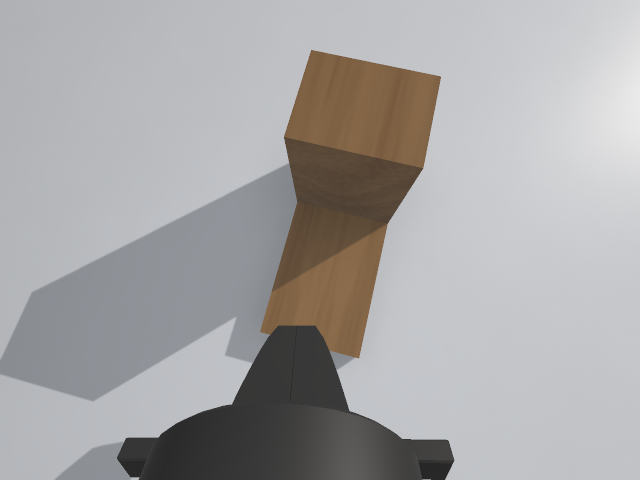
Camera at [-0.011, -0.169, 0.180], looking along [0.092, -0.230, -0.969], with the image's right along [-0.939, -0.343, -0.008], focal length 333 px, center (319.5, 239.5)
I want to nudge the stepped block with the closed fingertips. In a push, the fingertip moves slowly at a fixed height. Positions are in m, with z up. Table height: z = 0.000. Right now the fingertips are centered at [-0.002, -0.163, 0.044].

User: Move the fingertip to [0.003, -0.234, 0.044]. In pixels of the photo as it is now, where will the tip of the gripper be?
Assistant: [344, 173]

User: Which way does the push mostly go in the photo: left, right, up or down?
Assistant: up

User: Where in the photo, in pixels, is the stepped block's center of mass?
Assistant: [348, 182]

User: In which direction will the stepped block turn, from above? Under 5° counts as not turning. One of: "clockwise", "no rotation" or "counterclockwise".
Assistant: no rotation
